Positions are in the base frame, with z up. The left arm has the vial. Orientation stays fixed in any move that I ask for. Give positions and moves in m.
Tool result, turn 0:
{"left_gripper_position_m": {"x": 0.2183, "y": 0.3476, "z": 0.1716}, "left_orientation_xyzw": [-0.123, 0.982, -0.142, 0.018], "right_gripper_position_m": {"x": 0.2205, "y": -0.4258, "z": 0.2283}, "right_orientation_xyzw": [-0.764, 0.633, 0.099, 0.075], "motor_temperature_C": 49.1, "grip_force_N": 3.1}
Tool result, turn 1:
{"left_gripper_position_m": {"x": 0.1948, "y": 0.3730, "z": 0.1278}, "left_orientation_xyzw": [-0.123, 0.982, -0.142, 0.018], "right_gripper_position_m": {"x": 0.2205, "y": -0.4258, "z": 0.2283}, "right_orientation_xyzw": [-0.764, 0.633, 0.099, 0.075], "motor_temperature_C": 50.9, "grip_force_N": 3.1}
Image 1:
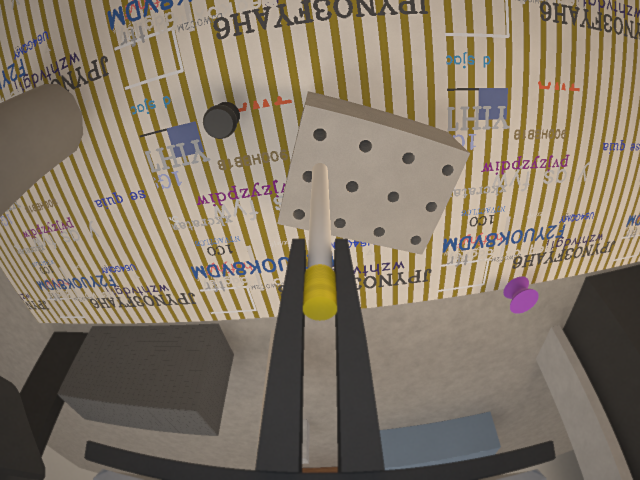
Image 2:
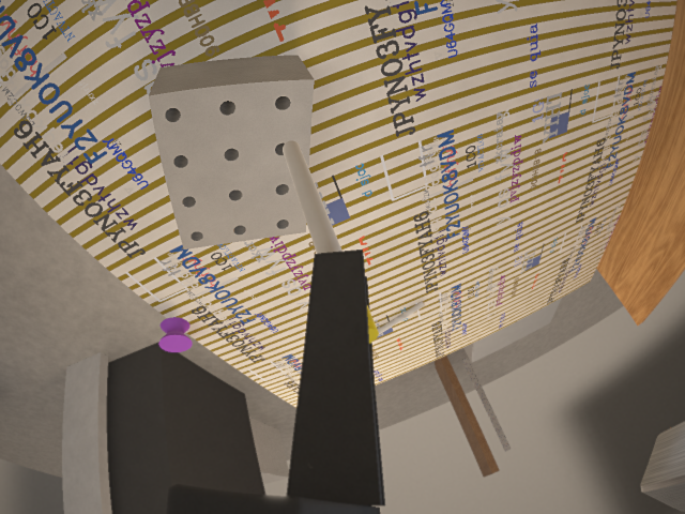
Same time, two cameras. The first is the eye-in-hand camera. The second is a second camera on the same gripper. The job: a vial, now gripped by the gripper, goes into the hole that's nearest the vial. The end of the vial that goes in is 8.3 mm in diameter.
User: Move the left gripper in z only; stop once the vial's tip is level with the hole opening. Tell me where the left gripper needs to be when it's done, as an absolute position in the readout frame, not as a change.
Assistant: {"x": 0.1948, "y": 0.3730, "z": 0.0787}
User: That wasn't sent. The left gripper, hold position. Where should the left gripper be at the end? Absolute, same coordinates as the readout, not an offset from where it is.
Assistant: {"x": 0.1948, "y": 0.3730, "z": 0.1278}
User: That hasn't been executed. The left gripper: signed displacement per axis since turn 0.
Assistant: {"x": -0.0235, "y": 0.0254, "z": -0.0438}
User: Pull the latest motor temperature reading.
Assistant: 50.9 C
